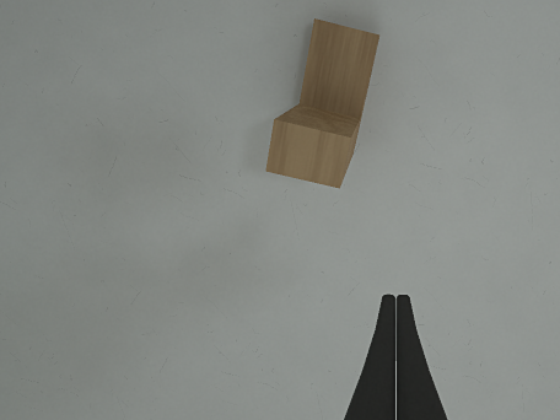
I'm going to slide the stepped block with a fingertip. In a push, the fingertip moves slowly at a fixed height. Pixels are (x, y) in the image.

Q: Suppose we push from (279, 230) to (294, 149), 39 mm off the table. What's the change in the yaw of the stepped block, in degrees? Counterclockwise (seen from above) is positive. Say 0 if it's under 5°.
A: -6
